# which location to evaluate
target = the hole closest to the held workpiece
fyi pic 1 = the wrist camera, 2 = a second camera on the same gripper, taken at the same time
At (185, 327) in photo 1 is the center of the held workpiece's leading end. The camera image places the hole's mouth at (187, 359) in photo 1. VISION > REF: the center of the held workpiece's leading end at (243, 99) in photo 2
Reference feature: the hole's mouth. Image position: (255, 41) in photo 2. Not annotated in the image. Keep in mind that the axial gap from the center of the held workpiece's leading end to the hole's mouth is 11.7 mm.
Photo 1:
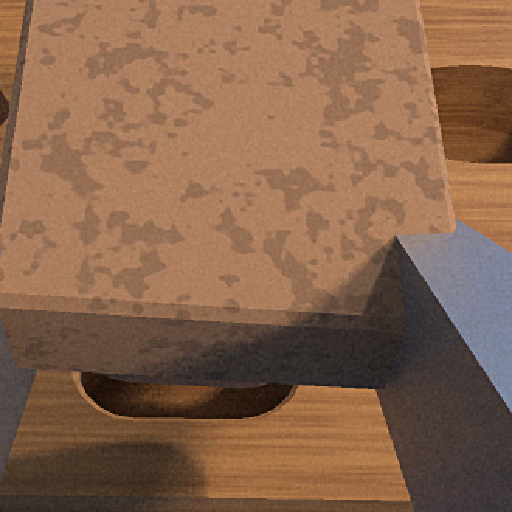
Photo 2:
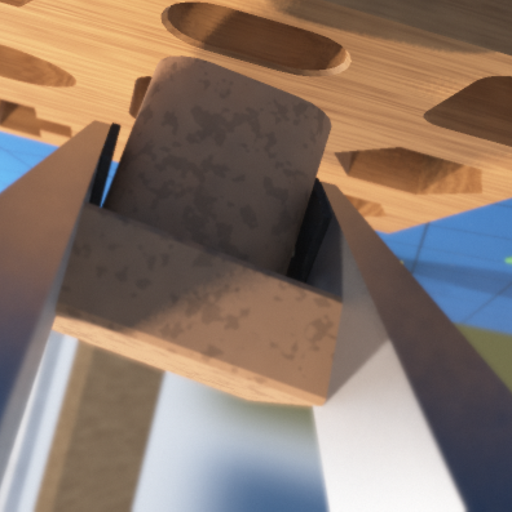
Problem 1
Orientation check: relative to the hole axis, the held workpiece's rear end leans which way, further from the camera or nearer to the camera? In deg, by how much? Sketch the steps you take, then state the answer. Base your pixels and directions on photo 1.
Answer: Leading end at (185, 327)
30 mm back along its center line: (210, 211)
If it were straight, that would be at (183, 194)
The difference has a component of 16.3 px nearer to the camera
At about 6.61 px/mm, that's 16.3 / 6.61 = 2.5 mm
Its rear end leans asin(2.5 / 30) = 5° that way, so its leading end points further from the camera
Answer: 5° nearer
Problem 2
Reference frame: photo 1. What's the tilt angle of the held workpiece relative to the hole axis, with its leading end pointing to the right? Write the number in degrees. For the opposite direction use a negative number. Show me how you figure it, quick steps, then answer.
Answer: Leading end at (185, 327)
30 mm back along its center line: (210, 211)
If it were straight, that would be at (183, 194)
The difference has a component of 26.7 px to the right
At about 8.44 px/mm, that's 26.7 / 8.44 = 3.2 mm
Its rear end leans asin(3.2 / 30) = 6° that way, so its leading end points to the left
Answer: -6
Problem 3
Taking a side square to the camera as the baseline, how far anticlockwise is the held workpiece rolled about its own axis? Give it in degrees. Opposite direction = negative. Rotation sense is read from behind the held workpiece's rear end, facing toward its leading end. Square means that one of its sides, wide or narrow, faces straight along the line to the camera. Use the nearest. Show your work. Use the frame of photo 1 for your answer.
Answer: Across its leading end, its midline runs from (72, 320) to (297, 333)
Square to the camera, that would run from (75, 303) to (297, 351)
So it's rolled about 10° anticlockwise
Answer: +10
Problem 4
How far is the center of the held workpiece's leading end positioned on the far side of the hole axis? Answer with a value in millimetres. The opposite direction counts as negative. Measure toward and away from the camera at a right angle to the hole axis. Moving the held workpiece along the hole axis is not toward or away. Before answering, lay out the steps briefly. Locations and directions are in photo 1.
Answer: Photo 1: leading end at (185, 327), hole at (187, 359)
Photo 2: leading end at (243, 99), hole at (255, 41)
Let g be the gap along the axis, d the offset away from photo 1's camera, and s the offset to the right in photo 1
s ≈ -0.1 mm
In photo 1 it looks 4.5 mm out along the axis: 0.5 g + 0.87 d = 4.5
In photo 2 it looks 10.1 mm out along the axis: 0.92 g + 0.4 d - 0.04 s = 10.1
Solving: g = 11.6 mm, d = -1.5 mm
Answer: -1.5
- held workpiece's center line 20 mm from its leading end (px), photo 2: (207, 202)
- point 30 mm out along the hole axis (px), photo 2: (218, 199)
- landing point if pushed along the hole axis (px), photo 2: (257, 38)
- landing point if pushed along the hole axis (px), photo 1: (186, 367)
